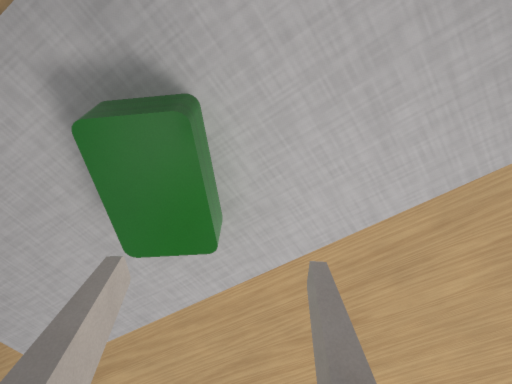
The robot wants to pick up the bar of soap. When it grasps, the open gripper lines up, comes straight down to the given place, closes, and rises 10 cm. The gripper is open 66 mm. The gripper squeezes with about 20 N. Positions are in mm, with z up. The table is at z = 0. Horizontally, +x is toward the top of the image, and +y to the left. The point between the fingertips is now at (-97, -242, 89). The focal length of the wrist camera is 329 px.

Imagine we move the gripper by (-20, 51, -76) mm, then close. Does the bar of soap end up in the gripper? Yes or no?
No

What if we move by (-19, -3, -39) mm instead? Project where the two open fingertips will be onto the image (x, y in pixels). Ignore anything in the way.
(170, 235) and (303, 238)

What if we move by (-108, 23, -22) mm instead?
(141, 364) and (250, 367)

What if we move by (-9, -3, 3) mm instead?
(138, 290) and (315, 295)
